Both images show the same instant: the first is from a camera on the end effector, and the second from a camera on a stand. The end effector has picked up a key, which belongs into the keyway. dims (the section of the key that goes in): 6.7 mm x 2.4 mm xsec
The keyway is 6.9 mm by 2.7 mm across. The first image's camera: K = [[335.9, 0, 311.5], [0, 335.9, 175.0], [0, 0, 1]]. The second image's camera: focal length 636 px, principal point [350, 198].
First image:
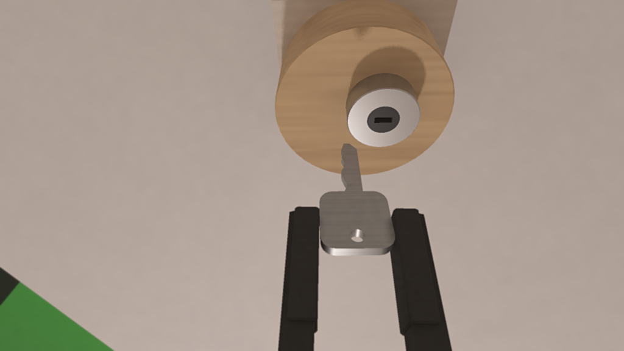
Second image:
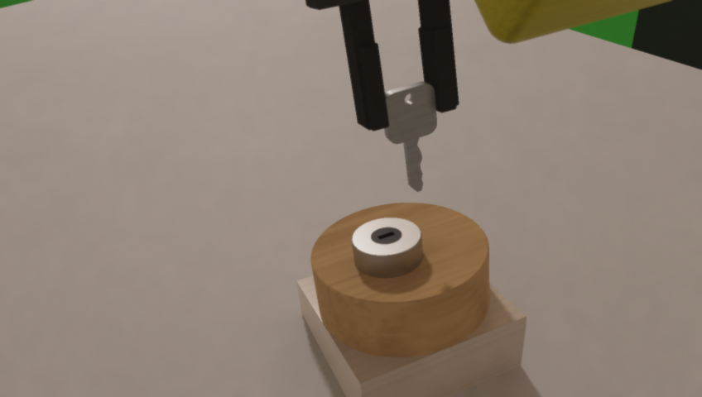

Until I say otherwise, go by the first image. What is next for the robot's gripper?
Swing the key's tail end 2.1 degrees left, pivoting on its tip. Move the key 0.0147 m right and 0.0037 m away from the camera. Then slide it straight in.
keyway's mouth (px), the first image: [383, 120]
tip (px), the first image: [346, 146]
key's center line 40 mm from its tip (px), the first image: [357, 242]
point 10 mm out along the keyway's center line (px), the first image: [386, 136]
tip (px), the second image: [418, 190]
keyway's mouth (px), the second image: [386, 235]
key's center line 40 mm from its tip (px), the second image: [407, 95]
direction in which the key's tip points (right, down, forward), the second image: [0.15, 0.86, 0.50]
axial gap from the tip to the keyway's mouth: 0.0167 m
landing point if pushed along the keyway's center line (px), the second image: [420, 225]
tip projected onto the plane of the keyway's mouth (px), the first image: [344, 118]
